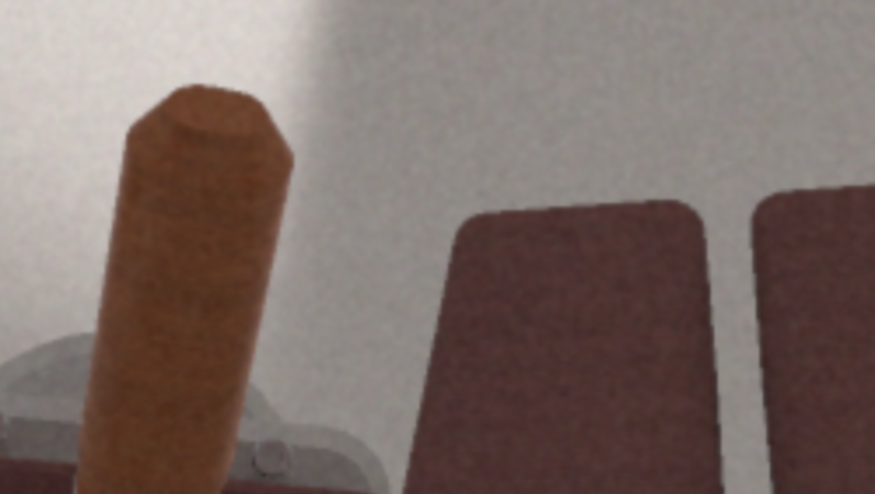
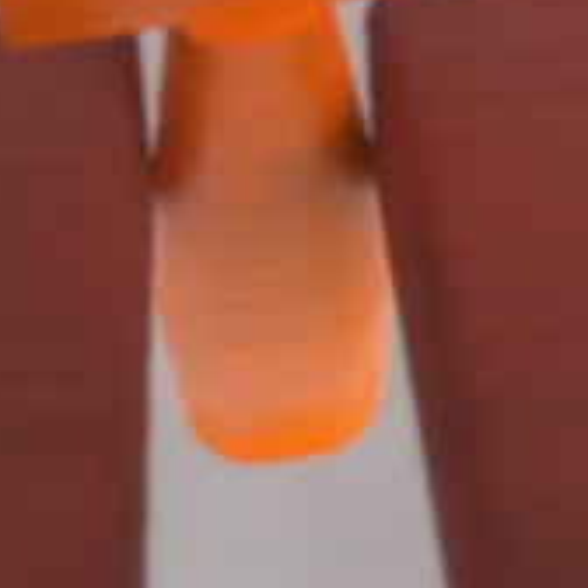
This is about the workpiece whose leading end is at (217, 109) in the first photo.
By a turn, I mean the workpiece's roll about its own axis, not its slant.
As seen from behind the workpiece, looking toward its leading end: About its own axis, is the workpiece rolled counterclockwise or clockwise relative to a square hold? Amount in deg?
5 degrees counterclockwise

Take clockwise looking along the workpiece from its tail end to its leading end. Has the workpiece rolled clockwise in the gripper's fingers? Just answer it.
no
